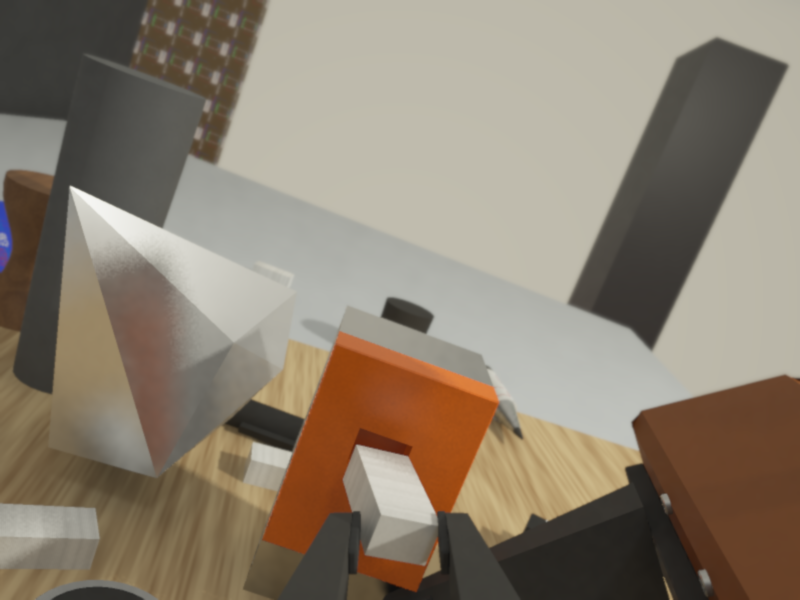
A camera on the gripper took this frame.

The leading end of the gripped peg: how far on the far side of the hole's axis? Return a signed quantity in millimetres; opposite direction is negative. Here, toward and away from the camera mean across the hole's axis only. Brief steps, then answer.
Leading end at (375, 468), hole at (379, 454)
Gap along the axis ≈ 11.0 mm
Pushed straight in, it lands at (377, 448)
Its miss has a component of 6.4 px closer to the camera
Scale that way ≈ 3.66 px/mm
Offset = 6.4 / 3.66 = 1.7 mm
Answer: -1.7

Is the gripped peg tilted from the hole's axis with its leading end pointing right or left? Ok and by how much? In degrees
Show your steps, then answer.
Leading end at (375, 468)
20 mm back along its center line: (394, 516)
If it were straight, that would be at (372, 511)
The difference has a component of 22.0 px right
At about 4.72 px/mm, that's 22.0 / 4.72 = 4.7 mm
Its tail end leans asin(4.7 / 20) = 14° that way, so its leading end points left
Answer: left, 14°

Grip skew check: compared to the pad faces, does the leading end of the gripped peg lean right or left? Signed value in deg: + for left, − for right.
13

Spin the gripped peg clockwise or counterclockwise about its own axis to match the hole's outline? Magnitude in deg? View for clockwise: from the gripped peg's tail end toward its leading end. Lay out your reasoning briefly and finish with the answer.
Across its leading end, its midline runs from (349, 462) to (401, 473)
Matched to the hole, that would run from (349, 462) to (401, 473)
So it's rolled about 0°
Answer: 0°

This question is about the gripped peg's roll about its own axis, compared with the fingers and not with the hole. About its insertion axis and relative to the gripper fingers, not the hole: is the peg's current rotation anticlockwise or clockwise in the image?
clockwise

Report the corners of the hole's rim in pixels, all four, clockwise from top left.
(360, 427), (412, 446), (398, 481), (346, 463)

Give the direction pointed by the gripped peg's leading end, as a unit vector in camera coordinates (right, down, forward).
[-0.23, -0.30, 0.93]

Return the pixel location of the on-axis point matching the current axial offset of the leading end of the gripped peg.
(378, 475)
